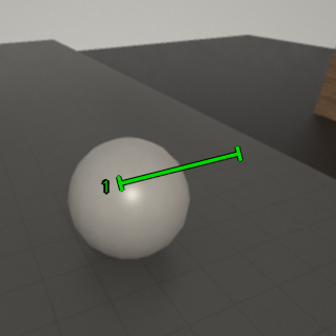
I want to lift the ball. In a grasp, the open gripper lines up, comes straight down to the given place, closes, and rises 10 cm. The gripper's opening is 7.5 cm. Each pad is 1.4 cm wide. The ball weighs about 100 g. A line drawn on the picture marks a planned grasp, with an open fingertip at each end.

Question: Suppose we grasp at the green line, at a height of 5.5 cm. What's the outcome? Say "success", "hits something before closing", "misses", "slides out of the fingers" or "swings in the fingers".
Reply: hits something before closing
